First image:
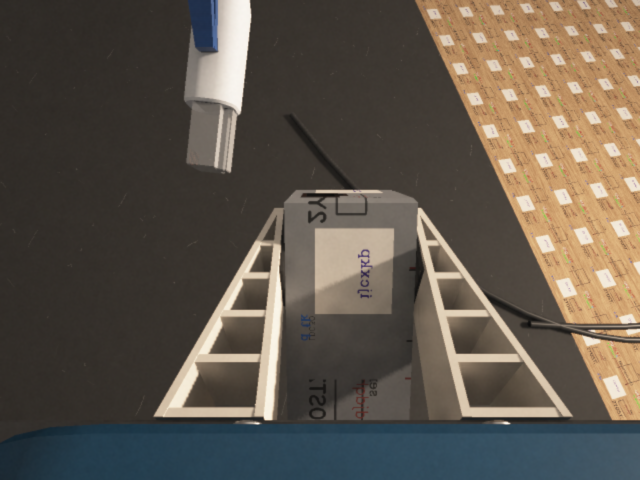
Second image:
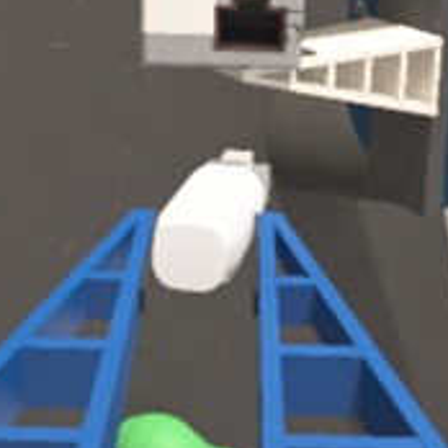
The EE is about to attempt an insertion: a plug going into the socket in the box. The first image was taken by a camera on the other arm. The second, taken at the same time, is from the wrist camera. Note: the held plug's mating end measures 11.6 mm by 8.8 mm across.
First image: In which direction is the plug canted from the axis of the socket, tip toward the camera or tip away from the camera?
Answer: Toward

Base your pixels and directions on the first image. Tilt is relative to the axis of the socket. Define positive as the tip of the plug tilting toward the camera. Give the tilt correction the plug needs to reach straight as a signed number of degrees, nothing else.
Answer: -8

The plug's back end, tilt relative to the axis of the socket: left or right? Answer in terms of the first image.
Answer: Right

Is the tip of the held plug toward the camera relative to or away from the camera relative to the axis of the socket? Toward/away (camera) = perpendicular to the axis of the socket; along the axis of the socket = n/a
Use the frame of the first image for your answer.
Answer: Away

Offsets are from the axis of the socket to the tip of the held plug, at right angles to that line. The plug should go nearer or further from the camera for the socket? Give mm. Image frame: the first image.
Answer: Nearer, 4.9 mm.
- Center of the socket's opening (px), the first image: [320, 195]
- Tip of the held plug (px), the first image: [206, 169]
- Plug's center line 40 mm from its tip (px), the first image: [223, 7]
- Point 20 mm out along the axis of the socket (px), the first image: [320, 111]
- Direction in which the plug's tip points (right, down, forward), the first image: [-0.11, 0.99, 0.02]
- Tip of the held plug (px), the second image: [239, 179]
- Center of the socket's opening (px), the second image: [250, 29]
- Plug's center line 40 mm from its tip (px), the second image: [197, 244]
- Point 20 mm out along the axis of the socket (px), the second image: [249, 57]
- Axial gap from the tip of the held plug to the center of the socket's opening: 0.63 cm
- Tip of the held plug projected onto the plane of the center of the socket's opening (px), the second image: [239, 167]
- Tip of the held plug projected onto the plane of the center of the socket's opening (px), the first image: [207, 194]

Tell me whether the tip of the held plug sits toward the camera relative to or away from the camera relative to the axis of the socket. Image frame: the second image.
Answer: Away

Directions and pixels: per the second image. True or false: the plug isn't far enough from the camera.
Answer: False
